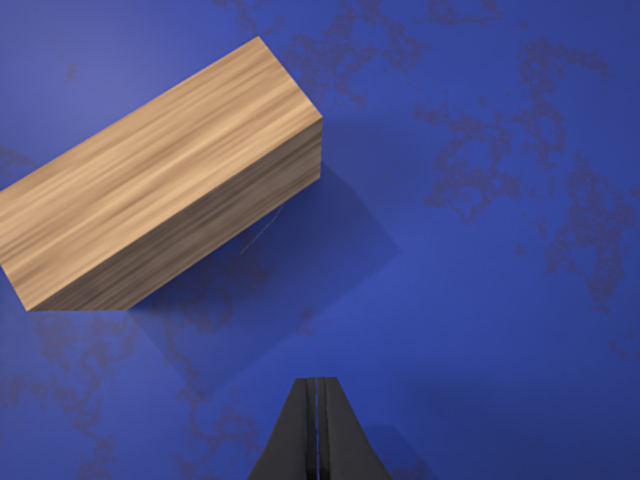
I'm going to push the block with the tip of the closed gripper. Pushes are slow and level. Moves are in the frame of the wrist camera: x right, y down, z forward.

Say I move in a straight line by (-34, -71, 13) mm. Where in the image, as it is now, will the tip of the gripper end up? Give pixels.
(201, 124)

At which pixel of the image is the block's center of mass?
(183, 190)

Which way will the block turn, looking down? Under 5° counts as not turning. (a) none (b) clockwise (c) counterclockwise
c
